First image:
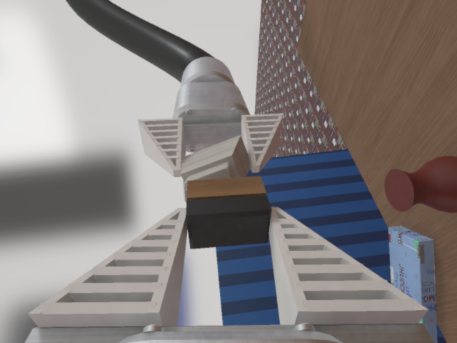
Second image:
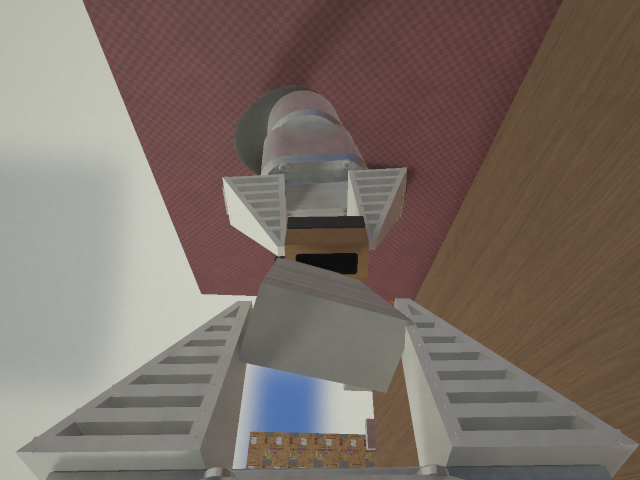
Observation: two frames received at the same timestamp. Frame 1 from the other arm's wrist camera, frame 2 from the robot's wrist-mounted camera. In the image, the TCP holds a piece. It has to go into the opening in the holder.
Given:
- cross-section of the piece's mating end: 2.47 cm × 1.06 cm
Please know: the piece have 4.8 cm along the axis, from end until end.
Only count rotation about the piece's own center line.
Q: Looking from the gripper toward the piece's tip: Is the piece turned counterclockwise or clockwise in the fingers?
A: clockwise

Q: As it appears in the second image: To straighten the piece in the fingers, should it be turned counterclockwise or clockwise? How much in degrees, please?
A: counterclockwise, 19°

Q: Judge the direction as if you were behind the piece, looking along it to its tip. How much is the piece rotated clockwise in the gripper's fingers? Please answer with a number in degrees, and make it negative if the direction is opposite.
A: 19

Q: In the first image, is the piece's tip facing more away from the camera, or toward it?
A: toward

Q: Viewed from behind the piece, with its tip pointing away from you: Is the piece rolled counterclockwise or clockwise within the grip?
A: clockwise
